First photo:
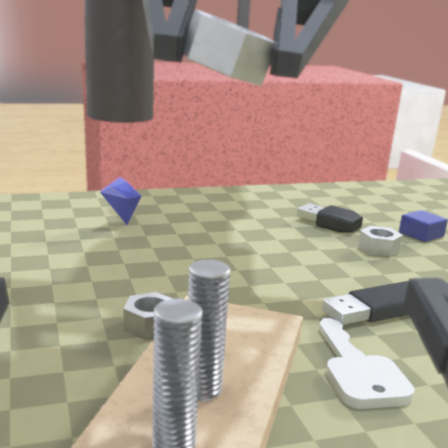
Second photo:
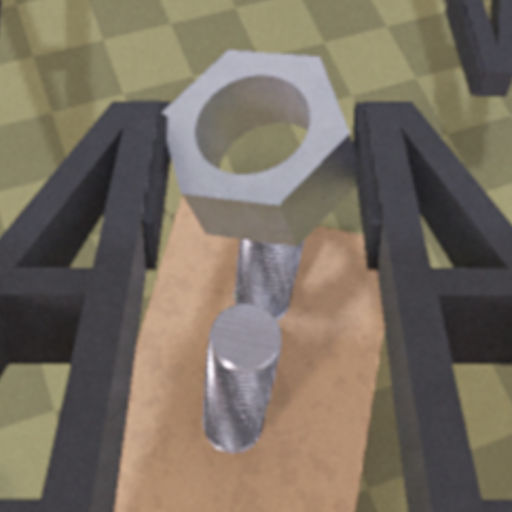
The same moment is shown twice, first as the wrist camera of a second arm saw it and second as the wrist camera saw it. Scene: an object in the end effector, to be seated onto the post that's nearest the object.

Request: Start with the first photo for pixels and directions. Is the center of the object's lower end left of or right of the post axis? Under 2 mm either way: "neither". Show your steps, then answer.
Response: Bottom at [220, 69], post at [209, 267]
Gap along the axis ≈ 43.7 mm
Pushed straight on, it lands at [210, 265]
Its miss has a component of 0.3 px right
Scale that way ≈ 4.27 px/mm
Offset = 0.3 / 4.27 = 0.1 mm
=> neither
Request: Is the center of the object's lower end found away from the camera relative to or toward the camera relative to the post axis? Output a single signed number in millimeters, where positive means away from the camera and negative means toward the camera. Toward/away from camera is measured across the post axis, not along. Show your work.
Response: The first photo: bottom at [220, 69], post at [209, 267]
The second photo: bottom at [272, 169], post at [245, 335]
Let g be the gap along the axis, d the offset away from the first photo's camera, and s the offset to the right in the first photo
s ≈ 0.1 mm
In the first photo it looks 40.4 mm out along the axis: 0.91 g + 0.41 d = 40.4
In the second photo it looks 16.2 mm out along the axis: 0.4 g - 0.9 d - 0.17 s = 16.2
Solving: g = 43.8 mm, d = 1.4 mm
=> 1.4
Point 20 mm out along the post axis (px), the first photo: [214, 183]
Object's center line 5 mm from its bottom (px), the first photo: [229, 44]
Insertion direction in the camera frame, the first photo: [-0.05, 0.90, 0.43]
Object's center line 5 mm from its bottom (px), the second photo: [260, 143]
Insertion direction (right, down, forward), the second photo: [-0.08, 0.57, 0.82]
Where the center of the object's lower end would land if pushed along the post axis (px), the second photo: [245, 344]
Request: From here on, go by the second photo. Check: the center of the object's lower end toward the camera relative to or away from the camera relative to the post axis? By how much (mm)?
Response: Toward, 1.2 mm
